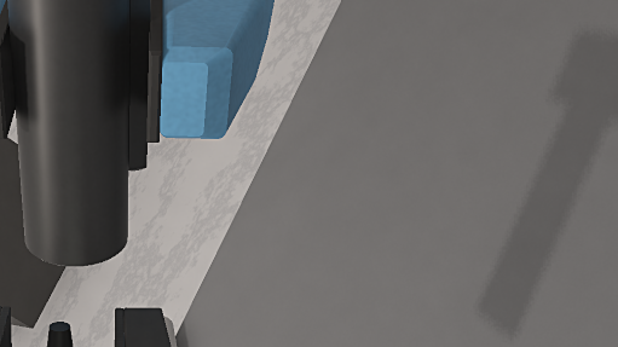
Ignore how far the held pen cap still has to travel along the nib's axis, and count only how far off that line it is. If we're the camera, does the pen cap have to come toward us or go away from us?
toward us
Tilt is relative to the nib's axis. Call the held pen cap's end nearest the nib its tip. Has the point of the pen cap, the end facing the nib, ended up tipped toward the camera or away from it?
Away from it
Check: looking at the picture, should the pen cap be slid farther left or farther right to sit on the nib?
Farther left
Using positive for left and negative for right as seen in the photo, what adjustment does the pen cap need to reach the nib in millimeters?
+2.4 mm
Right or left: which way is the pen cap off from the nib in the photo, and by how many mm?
Right, 2.4 mm
